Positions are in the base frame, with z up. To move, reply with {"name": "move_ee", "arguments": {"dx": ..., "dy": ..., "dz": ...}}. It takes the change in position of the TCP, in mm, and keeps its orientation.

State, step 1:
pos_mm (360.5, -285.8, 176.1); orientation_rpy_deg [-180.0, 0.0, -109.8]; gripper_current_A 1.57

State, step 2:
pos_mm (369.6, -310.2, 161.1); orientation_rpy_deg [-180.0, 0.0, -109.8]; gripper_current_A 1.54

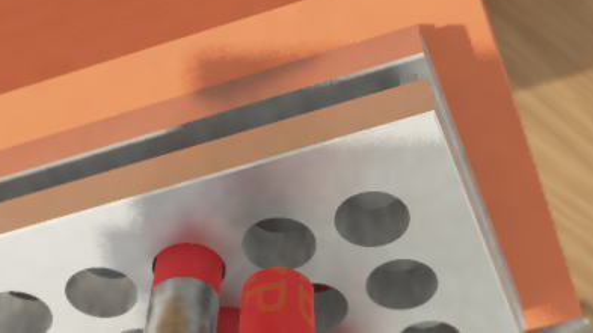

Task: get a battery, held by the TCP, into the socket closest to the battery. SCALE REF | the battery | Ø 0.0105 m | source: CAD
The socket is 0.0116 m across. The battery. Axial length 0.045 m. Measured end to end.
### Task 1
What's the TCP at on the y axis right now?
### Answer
-310.2 mm
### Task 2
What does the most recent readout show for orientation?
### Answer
[-180.0, 0.0, -109.8]
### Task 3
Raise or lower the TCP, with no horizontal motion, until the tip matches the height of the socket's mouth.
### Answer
{"name": "move_ee", "arguments": {"dx": 0.0, "dy": 0.0, "dz": -8.7}}
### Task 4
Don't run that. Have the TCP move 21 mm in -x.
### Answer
{"name": "move_ee", "arguments": {"dx": -21.0, "dy": 0.0, "dz": 0.0}}
